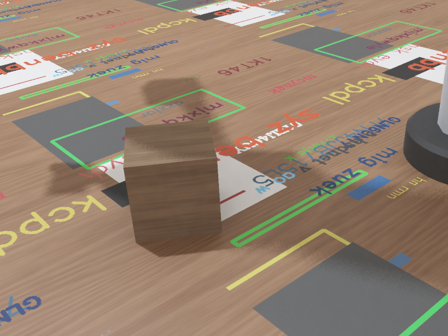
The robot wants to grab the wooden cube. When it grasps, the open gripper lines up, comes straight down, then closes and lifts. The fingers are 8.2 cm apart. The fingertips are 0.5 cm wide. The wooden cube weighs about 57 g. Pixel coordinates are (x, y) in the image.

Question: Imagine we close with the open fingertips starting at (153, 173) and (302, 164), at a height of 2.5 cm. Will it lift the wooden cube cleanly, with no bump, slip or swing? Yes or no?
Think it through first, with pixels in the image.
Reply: Way in: a finger hits the wooden cube at (130, 138).
Answer: No
